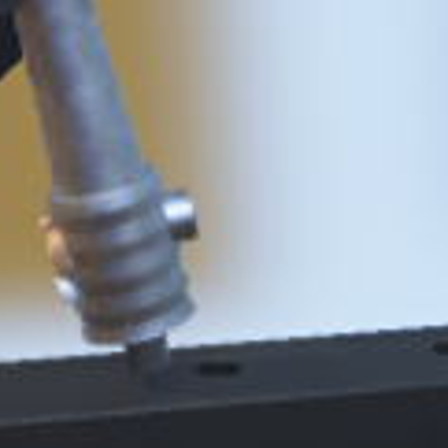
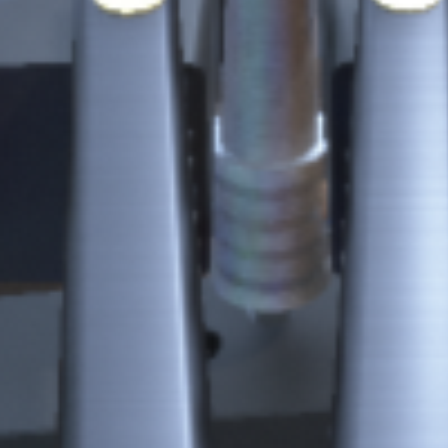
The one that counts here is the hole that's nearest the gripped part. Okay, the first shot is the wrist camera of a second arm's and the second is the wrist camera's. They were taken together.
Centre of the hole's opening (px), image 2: (196, 347)
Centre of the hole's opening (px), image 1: (218, 369)
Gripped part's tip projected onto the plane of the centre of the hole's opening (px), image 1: (151, 381)

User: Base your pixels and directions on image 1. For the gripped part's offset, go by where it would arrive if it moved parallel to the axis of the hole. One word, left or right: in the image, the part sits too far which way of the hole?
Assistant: left

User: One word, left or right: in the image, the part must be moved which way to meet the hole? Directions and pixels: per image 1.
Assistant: right
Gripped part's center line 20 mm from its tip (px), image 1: (102, 188)

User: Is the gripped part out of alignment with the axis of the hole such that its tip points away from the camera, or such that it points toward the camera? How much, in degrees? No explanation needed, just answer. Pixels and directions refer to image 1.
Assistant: 4° away

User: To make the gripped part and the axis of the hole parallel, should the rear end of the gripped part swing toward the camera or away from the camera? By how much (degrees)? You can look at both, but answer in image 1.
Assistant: 4° away

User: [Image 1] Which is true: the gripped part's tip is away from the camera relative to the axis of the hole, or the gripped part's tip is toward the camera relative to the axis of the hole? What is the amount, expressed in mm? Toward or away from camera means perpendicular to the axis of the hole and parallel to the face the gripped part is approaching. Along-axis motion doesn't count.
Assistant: 3.6 mm toward
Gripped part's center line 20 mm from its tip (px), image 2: (269, 140)
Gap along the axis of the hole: 1.8 mm
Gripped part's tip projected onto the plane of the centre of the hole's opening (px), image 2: (275, 324)
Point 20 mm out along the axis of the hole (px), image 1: (214, 188)

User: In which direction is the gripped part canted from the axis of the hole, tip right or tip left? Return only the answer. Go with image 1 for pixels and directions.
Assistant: Right
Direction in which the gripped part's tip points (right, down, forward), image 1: [0.23, 0.91, 0.33]
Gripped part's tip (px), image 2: (271, 310)
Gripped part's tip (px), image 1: (151, 365)
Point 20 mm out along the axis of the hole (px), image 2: (144, 183)
